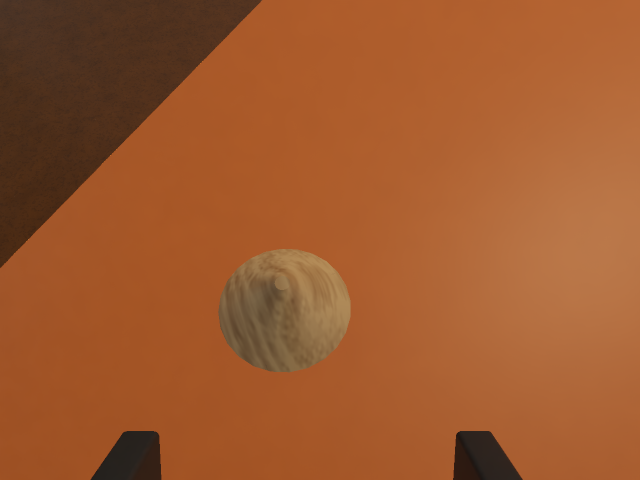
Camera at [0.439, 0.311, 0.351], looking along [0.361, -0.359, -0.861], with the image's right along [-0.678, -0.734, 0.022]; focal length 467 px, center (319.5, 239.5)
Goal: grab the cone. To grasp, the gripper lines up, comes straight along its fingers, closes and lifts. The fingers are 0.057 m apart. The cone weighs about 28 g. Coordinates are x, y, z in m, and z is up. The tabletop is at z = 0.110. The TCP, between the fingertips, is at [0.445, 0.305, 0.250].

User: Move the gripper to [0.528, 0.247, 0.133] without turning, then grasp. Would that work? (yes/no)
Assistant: no

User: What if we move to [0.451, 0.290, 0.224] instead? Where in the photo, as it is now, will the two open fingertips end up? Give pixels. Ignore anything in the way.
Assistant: [225, 413] and [445, 413]

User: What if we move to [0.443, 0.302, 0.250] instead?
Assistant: [183, 463] and [473, 462]

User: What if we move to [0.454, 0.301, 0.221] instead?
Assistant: [186, 438] and [407, 437]

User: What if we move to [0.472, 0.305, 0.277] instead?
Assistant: [27, 320] and [372, 322]

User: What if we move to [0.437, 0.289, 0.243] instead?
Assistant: [255, 445] and [521, 444]

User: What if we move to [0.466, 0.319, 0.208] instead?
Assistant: [117, 457] and [322, 456]

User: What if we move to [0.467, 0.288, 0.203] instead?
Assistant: [209, 382] and [391, 382]
